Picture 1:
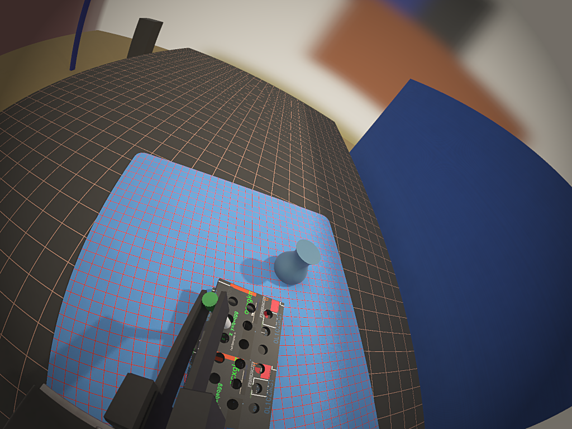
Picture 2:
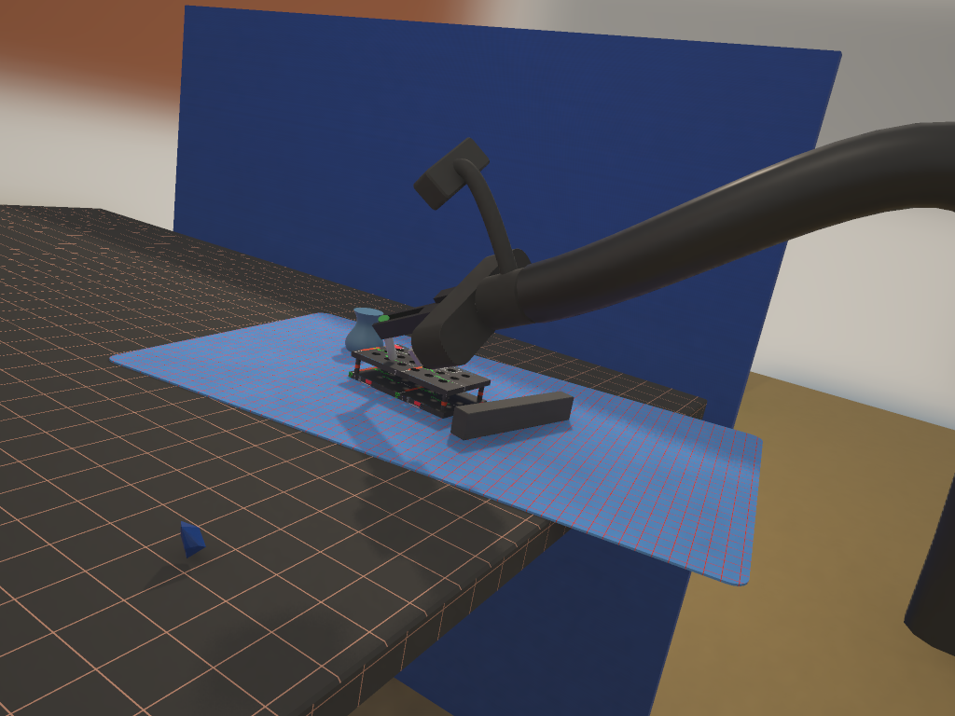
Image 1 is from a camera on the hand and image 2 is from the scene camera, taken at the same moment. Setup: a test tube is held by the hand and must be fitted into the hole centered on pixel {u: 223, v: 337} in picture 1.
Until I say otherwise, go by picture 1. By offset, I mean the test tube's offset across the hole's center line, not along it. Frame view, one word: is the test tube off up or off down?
up
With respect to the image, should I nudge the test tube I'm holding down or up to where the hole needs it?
down
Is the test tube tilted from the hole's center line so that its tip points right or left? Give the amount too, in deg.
30° right
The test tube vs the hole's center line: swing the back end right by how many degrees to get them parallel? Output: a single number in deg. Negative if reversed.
30
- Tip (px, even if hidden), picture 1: [226, 324]
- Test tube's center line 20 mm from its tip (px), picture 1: [220, 315]
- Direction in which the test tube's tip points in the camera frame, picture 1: [-0.01, 0.72, 0.69]
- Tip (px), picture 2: [392, 357]
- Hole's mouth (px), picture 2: [401, 364]
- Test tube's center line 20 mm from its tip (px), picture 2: [389, 342]
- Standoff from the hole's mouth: 3.5 mm
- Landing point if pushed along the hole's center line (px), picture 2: [392, 361]
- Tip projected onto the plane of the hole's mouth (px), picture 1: [224, 325]
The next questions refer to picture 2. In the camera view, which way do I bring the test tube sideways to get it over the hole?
To the right
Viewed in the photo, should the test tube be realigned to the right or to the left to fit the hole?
Right
